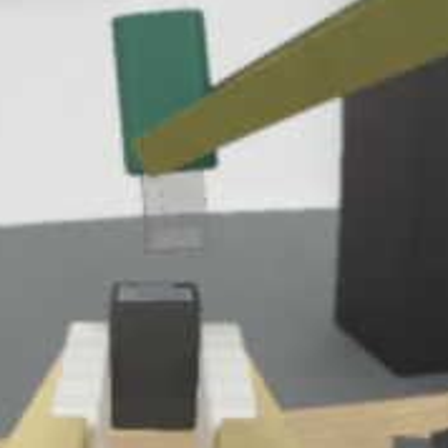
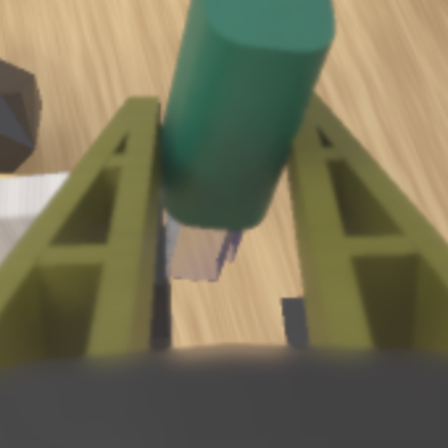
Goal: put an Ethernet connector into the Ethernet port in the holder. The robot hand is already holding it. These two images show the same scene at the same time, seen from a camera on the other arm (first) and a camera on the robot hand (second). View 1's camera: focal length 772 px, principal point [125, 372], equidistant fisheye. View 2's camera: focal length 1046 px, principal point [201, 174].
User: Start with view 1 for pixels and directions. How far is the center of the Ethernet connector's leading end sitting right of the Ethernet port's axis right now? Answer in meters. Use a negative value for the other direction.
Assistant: 0.004
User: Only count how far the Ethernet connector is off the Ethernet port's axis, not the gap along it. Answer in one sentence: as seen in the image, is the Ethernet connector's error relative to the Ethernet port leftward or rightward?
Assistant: Its error is rightward.
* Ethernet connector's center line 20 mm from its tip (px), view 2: [219, 146]
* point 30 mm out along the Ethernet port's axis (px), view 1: [156, 125]
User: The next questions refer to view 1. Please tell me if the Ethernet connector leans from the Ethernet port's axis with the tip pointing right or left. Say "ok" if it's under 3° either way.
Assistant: right
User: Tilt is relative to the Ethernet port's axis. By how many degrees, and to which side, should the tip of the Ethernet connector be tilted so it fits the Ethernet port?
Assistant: 5.5° to the left
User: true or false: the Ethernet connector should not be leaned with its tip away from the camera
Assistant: false
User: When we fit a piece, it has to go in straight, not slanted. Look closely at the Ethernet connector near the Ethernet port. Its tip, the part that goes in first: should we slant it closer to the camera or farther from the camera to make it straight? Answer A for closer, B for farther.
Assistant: B
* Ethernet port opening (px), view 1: [155, 293]
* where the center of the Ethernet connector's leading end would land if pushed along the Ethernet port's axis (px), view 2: [192, 262]
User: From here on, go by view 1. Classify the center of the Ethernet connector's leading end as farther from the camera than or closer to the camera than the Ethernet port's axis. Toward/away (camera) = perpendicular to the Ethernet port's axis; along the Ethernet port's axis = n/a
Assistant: farther
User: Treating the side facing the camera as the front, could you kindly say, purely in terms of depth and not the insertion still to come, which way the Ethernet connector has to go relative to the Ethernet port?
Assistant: Toward the front
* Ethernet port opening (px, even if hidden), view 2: [109, 238]
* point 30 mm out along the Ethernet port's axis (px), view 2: [83, 110]
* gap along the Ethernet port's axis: 0.005 m
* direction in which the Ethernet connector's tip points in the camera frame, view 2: [-0.18, 0.61, 0.77]
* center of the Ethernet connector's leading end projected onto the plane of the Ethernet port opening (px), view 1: [178, 277]
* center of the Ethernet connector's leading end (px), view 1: [178, 249]
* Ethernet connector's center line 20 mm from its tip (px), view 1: [169, 145]
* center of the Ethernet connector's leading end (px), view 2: [191, 243]
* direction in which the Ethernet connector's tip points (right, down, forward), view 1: [0.09, 0.98, 0.19]
